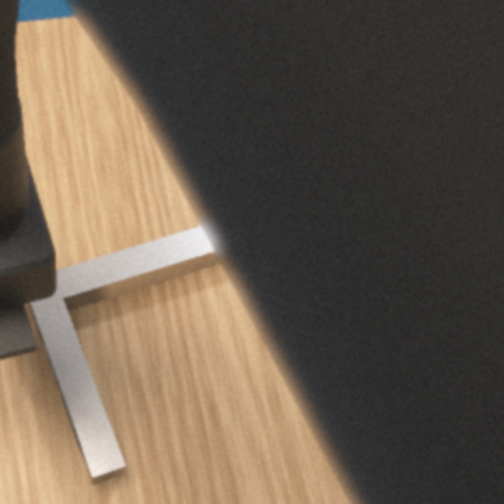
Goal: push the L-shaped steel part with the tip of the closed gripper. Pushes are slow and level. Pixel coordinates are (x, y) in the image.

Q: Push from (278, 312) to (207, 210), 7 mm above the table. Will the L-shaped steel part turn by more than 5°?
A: Yes
